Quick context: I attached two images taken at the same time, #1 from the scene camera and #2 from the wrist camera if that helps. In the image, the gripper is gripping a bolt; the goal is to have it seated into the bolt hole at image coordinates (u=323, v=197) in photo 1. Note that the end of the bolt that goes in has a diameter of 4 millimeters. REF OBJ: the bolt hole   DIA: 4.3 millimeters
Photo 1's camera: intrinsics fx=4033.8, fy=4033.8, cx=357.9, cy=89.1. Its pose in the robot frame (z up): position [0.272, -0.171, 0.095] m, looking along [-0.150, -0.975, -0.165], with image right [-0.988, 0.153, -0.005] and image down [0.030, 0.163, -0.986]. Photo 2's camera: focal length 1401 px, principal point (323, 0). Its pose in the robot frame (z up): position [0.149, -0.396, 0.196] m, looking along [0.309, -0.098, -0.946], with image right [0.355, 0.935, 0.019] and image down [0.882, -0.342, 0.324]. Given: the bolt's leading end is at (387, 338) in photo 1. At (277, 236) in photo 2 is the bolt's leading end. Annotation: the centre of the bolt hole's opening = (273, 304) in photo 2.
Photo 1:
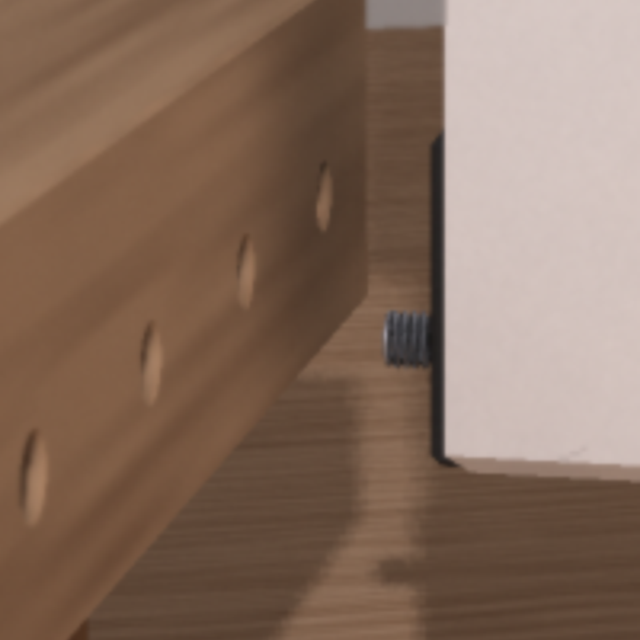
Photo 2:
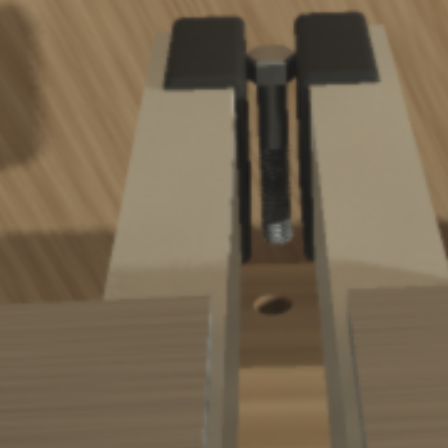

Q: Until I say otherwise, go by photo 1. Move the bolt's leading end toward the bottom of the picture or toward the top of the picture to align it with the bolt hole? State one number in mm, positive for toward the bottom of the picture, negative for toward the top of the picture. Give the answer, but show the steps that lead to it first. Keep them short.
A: Tip at (387, 338), bolt hole at (323, 197)
Gap along the axis ≈ 4.4 mm
Pushed straight in, it lands at (323, 336)
Its miss has a component of 139.4 px toward the bottom of the picture
Scale that way ≈ 15.02 px/mm
Offset = 139.4 / 15.02 = 9.3 mm
Answer: -9.3
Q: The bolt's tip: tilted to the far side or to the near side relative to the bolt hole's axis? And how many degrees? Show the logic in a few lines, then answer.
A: If it were straight, the bolt would be seen about 80° from end-on
It's seen about 80° from end-on
Its rear end leans 80 - 80 = 0°
Answer: 0°
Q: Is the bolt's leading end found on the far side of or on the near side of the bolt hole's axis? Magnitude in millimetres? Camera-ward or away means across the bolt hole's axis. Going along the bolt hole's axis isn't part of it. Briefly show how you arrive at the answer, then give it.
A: Photo 1: tip at (387, 338), bolt hole at (323, 197)
Photo 2: tip at (277, 236), bolt hole at (273, 304)
Let g be the gap along the axis, d the offset away from photo 1's camera, and s the offset downward in photo 1
s ≈ 9.3 mm
In photo 1 it looks 4.5 mm out along the axis: 0.98 g + 0.19 d = 4.5
In photo 2 it looks 0.8 mm across the axis (right is positive): -0.97 d + 0.25 s = 0.8
Solving: g = 4.3 mm, d = 1.6 mm
Answer: 1.6 mm to the far side
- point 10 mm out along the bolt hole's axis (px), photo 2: (270, 232)
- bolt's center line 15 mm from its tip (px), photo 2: (273, 130)
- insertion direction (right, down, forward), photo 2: [0.02, 0.95, 0.32]
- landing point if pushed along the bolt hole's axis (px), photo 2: (278, 266)
